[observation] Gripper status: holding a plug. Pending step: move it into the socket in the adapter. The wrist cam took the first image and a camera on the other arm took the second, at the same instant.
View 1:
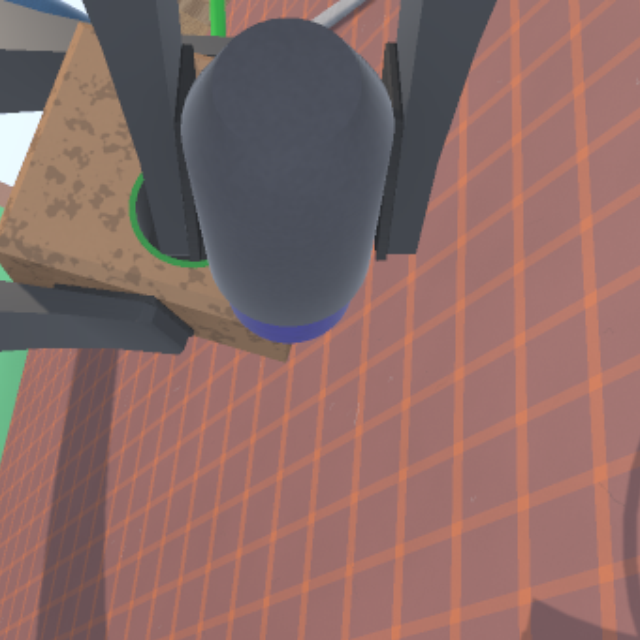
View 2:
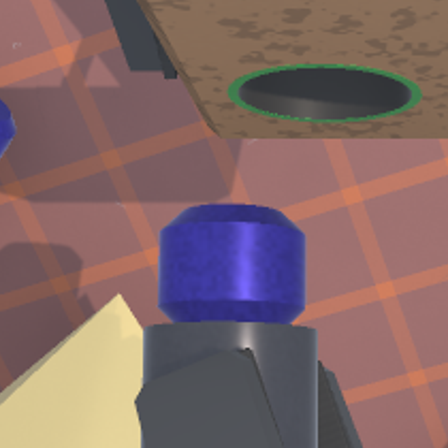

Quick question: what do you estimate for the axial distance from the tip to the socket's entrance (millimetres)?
8.8 mm
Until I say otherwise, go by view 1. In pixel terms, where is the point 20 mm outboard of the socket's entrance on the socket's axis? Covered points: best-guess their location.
[180, 138]
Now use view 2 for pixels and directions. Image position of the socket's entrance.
[325, 95]
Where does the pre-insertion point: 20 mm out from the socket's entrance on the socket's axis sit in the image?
[324, 286]
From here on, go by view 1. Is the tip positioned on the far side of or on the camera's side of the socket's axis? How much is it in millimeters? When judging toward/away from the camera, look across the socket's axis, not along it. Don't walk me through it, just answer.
Camera's side, 18.5 mm
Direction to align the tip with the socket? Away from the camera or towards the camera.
Away
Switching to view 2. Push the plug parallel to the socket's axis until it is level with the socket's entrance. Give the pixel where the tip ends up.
[234, 142]
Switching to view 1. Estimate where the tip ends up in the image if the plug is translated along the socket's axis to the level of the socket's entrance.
[289, 310]
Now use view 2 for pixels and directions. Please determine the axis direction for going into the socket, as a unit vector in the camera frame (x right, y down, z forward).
[0.00, -1.00, 0.09]
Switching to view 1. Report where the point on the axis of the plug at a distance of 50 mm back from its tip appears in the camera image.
[286, 86]
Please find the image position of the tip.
[289, 289]
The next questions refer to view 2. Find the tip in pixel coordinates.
[233, 214]
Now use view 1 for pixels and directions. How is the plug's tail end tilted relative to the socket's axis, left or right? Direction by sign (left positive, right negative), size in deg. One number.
1
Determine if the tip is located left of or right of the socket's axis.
Right
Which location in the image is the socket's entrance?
[194, 206]
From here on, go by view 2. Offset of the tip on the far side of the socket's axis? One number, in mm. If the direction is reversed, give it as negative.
19.9
